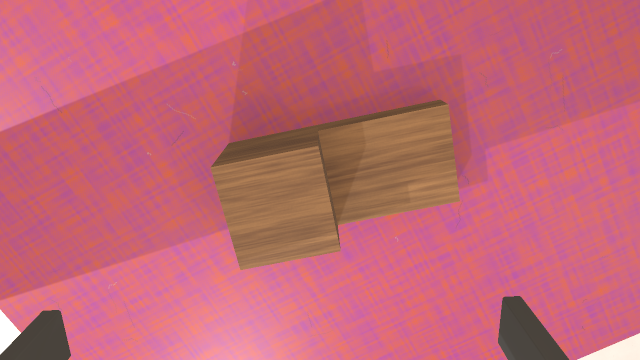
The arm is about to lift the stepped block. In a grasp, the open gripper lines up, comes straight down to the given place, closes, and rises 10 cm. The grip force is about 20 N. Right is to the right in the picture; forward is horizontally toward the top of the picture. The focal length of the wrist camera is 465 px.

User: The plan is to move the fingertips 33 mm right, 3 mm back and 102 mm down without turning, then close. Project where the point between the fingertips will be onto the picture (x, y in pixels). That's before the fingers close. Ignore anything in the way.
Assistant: (370, 196)

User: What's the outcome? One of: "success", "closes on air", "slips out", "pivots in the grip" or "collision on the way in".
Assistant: collision on the way in

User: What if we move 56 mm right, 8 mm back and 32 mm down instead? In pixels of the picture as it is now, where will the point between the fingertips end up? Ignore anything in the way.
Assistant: (468, 284)

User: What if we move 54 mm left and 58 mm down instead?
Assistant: (145, 229)

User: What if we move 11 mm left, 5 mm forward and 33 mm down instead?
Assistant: (255, 246)

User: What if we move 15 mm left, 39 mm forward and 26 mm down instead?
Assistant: (229, 146)
